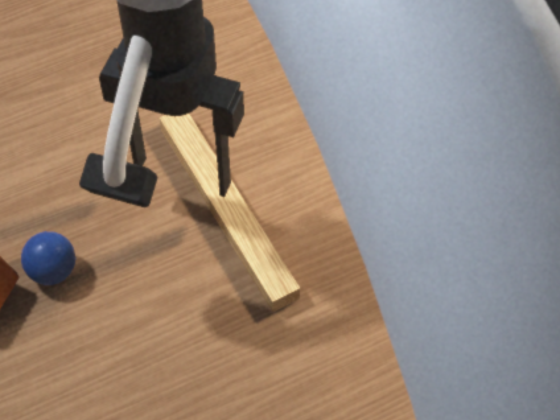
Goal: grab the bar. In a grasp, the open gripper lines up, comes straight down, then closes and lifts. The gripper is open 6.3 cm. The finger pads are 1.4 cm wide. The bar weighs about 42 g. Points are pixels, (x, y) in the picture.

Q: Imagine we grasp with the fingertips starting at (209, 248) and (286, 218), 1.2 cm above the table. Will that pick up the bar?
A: Yes.
